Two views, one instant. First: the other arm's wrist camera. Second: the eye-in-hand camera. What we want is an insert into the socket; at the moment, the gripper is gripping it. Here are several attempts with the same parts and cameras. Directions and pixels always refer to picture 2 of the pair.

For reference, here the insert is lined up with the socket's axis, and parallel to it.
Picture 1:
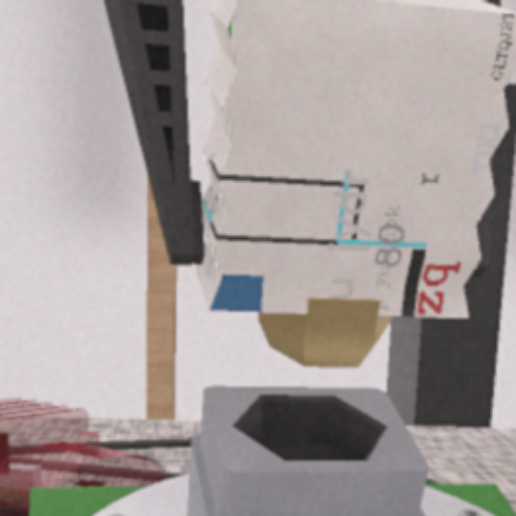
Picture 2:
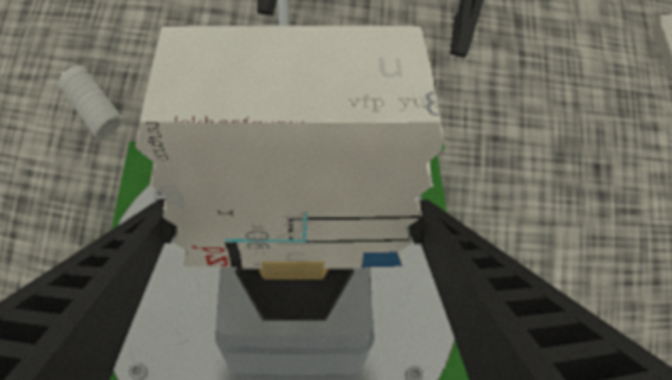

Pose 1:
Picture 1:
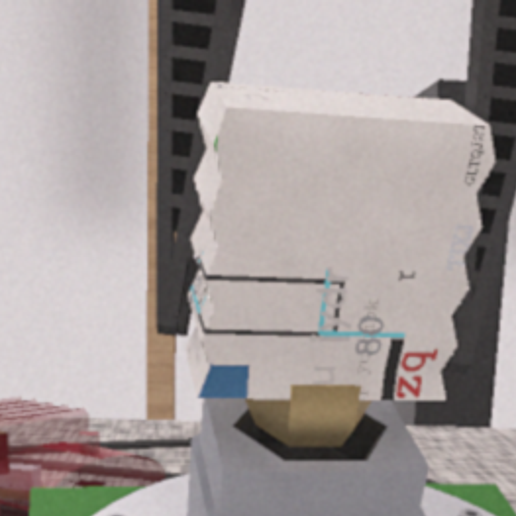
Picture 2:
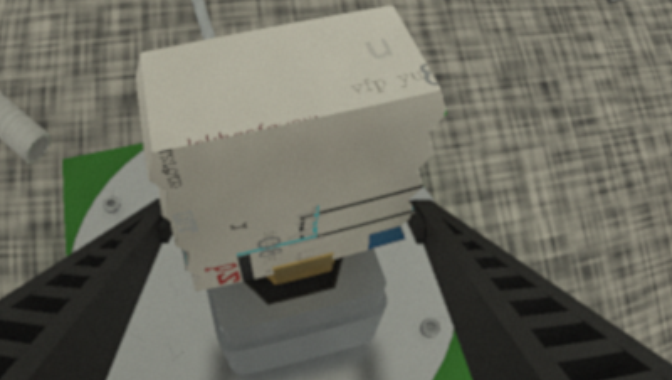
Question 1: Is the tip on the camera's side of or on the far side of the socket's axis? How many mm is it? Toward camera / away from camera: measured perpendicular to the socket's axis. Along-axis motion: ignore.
0.1 mm to the camera's side

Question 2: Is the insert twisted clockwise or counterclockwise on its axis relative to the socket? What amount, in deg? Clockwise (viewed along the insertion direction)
0°

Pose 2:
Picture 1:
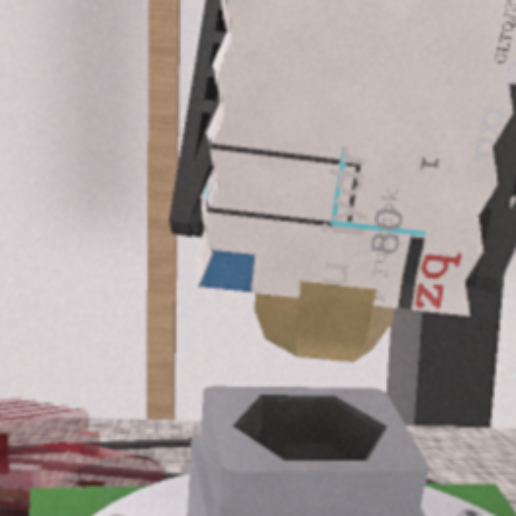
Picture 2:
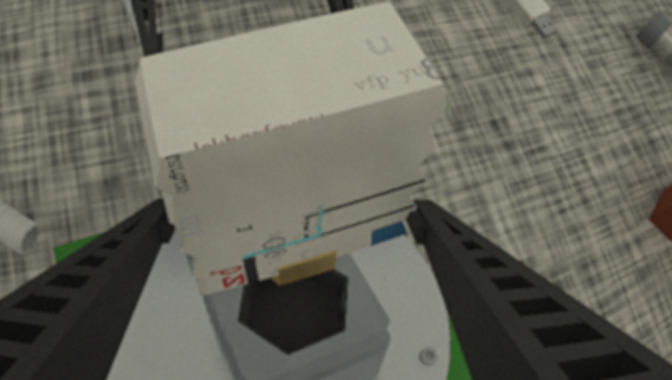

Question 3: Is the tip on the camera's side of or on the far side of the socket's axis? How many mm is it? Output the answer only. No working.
5.4 mm to the far side

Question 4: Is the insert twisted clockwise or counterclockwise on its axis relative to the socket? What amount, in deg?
6° clockwise

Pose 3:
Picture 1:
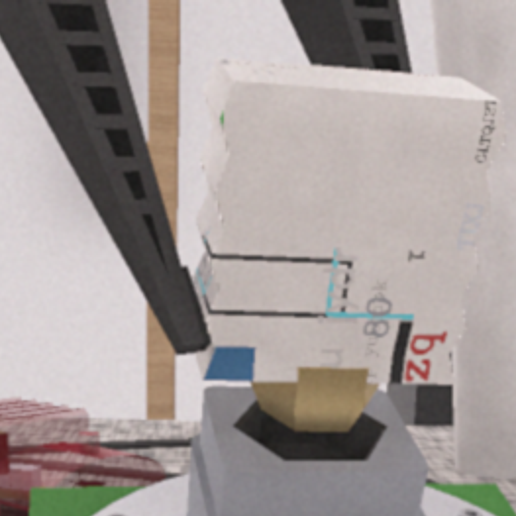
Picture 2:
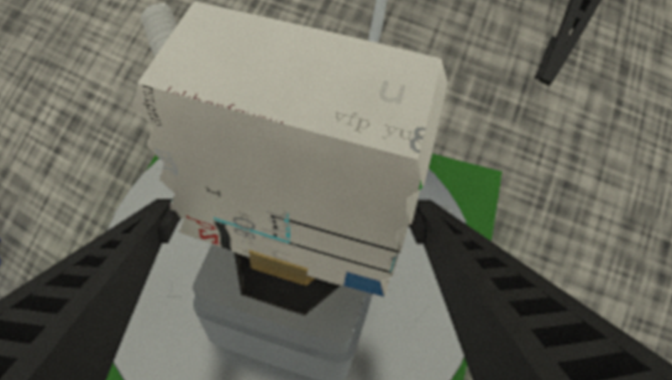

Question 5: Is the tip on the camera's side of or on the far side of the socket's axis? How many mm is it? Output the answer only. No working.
1.0 mm to the far side

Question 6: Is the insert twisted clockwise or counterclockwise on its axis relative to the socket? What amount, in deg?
0°

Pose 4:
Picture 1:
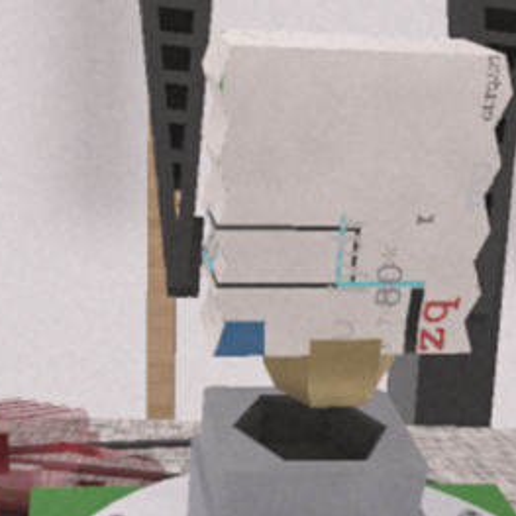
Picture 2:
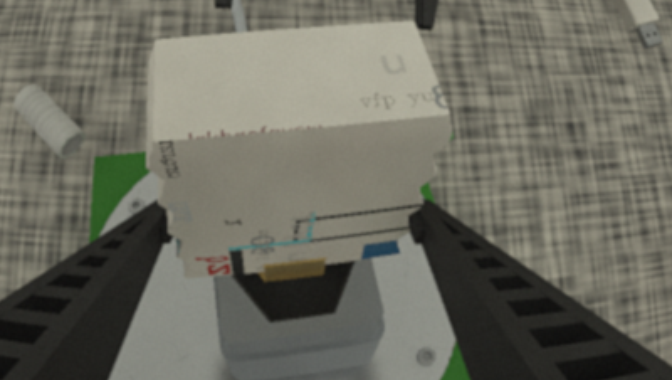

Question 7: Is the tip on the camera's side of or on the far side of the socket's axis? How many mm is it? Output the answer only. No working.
2.3 mm to the far side

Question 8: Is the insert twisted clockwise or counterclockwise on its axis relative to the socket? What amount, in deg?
0°
